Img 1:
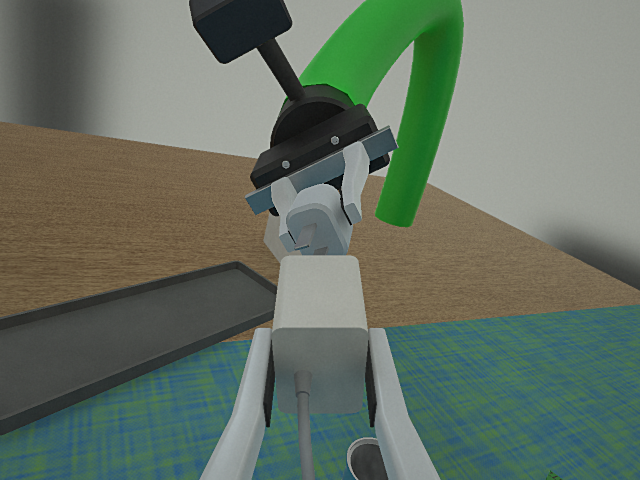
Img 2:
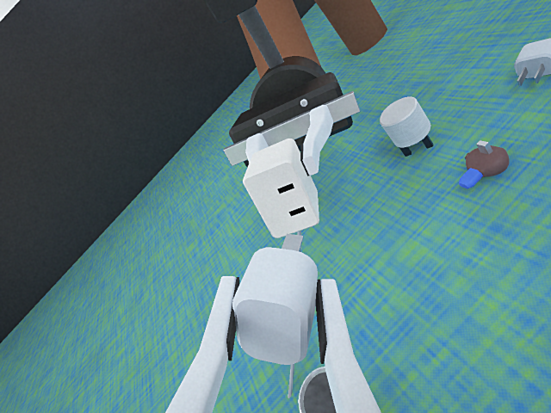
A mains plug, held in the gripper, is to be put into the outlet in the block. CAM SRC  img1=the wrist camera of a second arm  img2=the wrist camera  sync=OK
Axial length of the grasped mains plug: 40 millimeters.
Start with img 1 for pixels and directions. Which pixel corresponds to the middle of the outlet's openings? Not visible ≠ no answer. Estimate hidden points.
(305, 298)
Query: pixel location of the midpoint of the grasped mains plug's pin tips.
(308, 260)
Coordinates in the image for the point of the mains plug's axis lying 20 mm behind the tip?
(317, 234)
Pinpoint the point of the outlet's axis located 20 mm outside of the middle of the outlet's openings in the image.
(307, 263)
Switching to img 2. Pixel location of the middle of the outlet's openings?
(291, 200)
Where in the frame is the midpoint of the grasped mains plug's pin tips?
(295, 248)
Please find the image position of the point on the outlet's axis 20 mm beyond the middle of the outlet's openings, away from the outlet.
(289, 222)
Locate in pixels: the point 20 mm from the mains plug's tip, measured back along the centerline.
(283, 285)
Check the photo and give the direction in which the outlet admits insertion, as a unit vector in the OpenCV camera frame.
[0.08, -0.47, 0.88]
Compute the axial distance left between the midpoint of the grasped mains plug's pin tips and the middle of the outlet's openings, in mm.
30
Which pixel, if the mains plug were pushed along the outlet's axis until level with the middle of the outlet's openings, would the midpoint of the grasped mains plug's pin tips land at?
(296, 211)
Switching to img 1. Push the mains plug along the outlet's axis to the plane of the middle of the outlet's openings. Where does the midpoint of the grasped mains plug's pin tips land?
(306, 312)
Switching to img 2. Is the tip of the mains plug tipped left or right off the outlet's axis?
right
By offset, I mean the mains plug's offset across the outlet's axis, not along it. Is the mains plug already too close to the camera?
No
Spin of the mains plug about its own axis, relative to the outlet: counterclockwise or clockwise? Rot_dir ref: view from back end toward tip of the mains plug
clockwise
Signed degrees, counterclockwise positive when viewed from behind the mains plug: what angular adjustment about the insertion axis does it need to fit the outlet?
+24
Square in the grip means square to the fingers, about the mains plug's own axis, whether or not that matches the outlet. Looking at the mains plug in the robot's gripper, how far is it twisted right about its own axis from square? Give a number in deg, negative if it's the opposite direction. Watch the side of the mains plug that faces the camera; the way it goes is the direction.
-3
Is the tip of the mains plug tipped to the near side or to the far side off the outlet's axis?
near side
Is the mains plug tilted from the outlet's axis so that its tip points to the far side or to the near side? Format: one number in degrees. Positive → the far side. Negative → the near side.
-5
